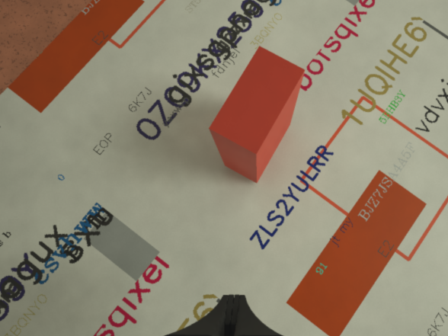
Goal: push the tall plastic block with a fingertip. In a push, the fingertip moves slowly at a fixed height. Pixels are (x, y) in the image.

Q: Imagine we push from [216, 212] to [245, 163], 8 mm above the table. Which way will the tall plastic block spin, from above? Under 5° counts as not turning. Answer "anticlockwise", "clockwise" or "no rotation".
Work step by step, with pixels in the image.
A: In the image, it goes mostly up.
The center of mass is at [257, 126]. Projected to the push's height, it's at [257, 142].
The push's line passes through the center of mass.
Pushing up, through the center of mass, slides it with almost no turn.
Answer: no rotation
